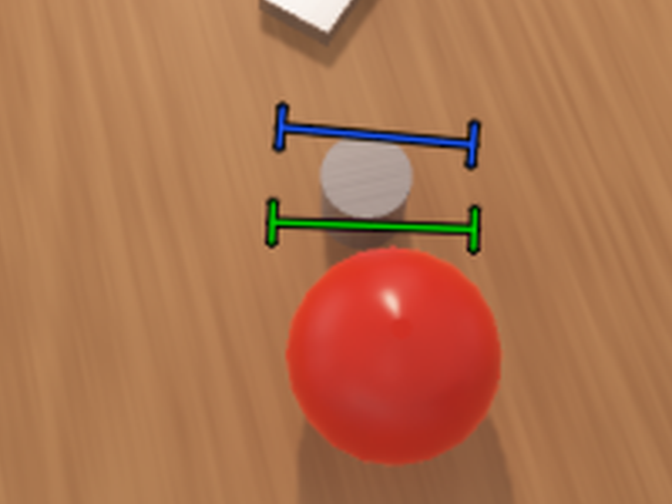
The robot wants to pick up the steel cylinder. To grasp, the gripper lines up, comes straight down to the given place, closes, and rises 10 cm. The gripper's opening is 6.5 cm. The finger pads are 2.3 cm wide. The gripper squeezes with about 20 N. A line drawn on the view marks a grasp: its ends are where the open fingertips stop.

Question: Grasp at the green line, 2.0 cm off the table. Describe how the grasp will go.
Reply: It's held firmly, and lifts cleanly.
